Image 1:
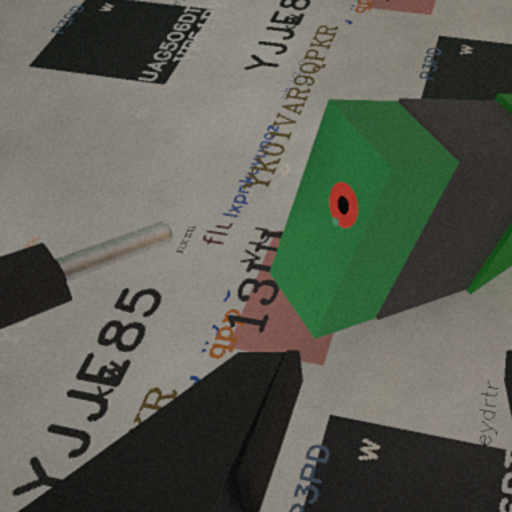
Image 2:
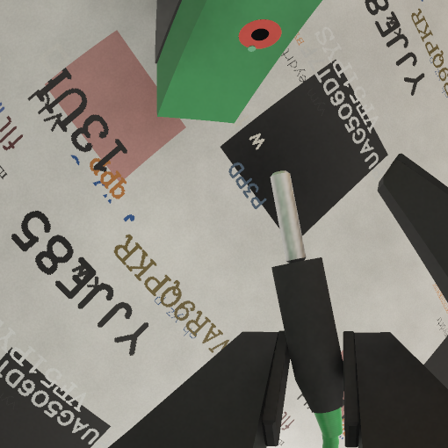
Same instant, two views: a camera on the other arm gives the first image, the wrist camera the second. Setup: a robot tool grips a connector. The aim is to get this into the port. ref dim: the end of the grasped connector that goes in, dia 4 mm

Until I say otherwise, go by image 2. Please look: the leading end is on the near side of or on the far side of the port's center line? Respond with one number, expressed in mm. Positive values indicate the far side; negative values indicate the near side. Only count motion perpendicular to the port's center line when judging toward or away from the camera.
0.3
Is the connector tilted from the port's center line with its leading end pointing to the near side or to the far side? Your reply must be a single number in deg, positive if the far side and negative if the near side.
-12.8
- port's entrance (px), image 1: (343,205)
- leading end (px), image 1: (169,230)
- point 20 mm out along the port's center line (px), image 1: (262,216)
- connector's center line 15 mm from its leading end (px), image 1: (77,264)
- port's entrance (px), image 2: (260,34)
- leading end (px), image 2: (279,172)
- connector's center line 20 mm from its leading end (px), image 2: (298,272)
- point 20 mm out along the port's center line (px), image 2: (271,99)
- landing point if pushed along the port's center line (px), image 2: (256,36)
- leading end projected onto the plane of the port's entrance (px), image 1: (340,206)
